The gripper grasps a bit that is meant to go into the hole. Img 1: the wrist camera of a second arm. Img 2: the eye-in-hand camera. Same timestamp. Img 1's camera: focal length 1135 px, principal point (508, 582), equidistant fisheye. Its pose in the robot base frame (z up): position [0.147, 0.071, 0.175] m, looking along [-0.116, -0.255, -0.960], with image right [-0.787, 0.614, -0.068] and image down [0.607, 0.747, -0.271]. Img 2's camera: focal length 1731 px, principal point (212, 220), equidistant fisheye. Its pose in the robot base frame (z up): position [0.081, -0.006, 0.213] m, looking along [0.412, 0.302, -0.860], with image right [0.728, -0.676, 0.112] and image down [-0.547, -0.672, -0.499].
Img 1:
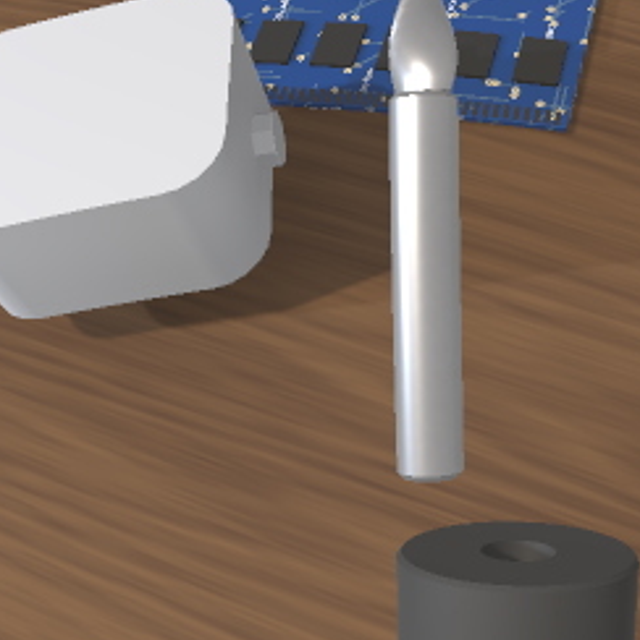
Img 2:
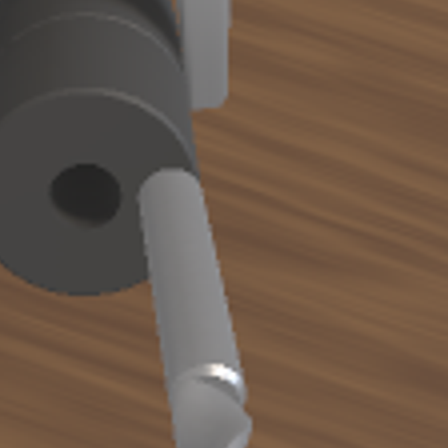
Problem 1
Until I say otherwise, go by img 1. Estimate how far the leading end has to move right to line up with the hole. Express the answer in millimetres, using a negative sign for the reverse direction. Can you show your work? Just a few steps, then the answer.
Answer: Leading end at (430, 476), hole at (518, 550)
Gap along the axis ≈ 6.6 mm
Pushed straight in, it lands at (430, 559)
Its miss has a component of 88.0 px left
Scale that way ≈ 12.66 px/mm
Offset = 88.0 / 12.66 = 7.0 mm
So: +7.0

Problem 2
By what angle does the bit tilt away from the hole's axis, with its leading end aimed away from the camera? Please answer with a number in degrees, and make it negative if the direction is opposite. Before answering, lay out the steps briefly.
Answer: If it were straight, the bit would be seen about 78° from end-on
It's seen about 79° from end-on
Its rear end leans 79 - 78 = 1° away from the camera, so its leading end points toward the camera
So: -1

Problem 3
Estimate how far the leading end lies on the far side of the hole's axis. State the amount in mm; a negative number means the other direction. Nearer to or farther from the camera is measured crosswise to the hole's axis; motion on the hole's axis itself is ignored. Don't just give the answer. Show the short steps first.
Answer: Img 1: leading end at (430, 476), hole at (518, 550)
Img 2: leading end at (169, 194), hole at (84, 196)
Let g be the gap along the axis, d the offset away from img 1's camera, and s the offset to the right in img 1
s ≈ -6.9 mm
In img 1 it looks 5.4 mm out along the axis: 0.96 g + 0.28 d + 0.01 s = 5.4
In img 2 it looks -0.1 mm out along the axis: 0.44 g + 0.9 d + 0.05 s = -0.1
Solving: g = 6.6 mm, d = -2.9 mm
So: -2.9

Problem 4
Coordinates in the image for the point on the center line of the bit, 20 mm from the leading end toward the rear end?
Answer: (425, 213)

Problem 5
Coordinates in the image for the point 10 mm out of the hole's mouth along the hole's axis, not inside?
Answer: (521, 428)

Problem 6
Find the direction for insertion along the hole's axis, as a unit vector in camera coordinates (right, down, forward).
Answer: [-0.03, 0.95, 0.30]

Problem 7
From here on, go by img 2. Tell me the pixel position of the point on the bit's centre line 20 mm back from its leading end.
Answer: (194, 327)

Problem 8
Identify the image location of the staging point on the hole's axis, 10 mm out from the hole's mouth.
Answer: (85, 252)

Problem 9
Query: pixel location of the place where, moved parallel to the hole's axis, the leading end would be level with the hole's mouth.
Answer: (166, 160)
